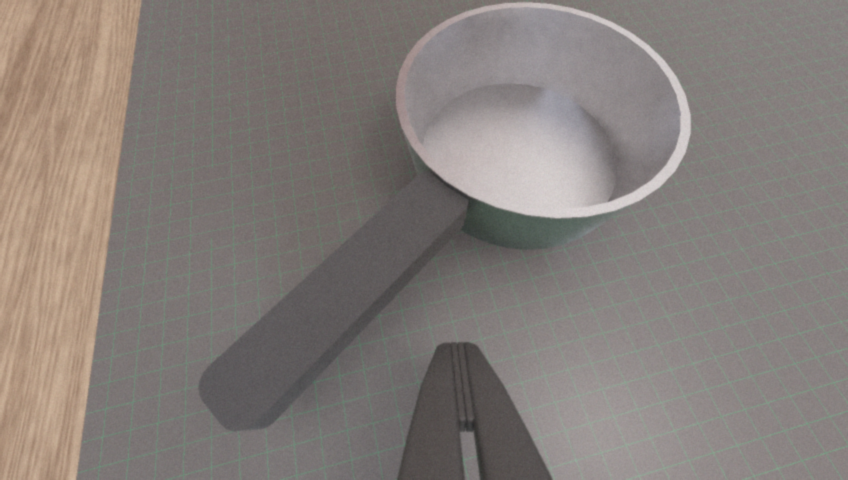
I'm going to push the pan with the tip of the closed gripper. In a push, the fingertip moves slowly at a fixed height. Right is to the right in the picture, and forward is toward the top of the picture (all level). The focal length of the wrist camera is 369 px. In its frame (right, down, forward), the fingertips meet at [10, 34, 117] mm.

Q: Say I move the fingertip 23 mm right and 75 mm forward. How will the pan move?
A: It slides along with almost no turn.
